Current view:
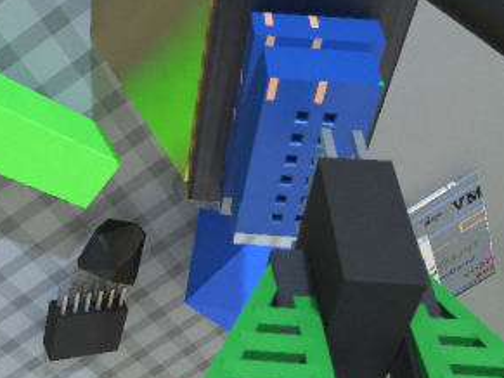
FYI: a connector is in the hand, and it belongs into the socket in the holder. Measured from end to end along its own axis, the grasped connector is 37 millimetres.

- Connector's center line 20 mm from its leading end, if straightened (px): [339, 271]
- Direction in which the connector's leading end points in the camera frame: [0.08, -0.70, 0.71]
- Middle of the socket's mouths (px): [301, 171]
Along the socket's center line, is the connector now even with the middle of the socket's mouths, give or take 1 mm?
No
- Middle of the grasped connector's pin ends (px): [323, 192]
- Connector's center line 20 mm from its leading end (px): [339, 271]
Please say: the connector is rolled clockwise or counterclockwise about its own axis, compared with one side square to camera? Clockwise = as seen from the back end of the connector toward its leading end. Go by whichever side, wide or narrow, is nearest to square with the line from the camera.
Clockwise
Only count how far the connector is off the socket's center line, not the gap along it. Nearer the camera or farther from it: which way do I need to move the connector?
Farther from it.
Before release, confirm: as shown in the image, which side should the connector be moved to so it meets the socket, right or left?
Left
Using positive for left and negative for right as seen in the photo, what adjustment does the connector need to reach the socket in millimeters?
+3.3 mm
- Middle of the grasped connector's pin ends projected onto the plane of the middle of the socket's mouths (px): [313, 140]
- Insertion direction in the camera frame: [0.08, -0.70, 0.71]
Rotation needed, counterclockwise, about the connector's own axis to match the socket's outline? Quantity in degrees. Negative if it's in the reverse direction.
-1
